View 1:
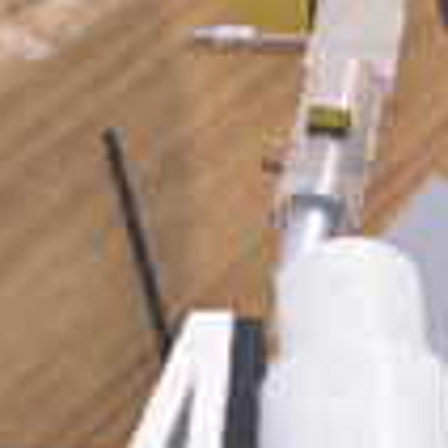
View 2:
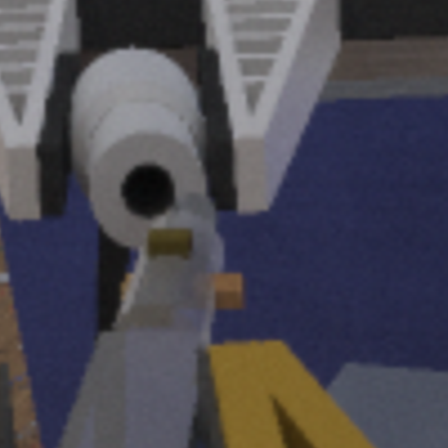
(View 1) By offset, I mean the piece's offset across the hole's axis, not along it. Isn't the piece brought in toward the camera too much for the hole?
No

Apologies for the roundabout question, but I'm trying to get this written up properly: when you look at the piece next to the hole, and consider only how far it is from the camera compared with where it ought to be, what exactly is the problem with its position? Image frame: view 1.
It's too far from the camera

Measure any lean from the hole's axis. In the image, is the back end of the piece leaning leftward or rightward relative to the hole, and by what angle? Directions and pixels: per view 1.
Rightward, 11°

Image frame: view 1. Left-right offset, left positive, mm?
3.7 mm

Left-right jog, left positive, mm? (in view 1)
-3.7 mm
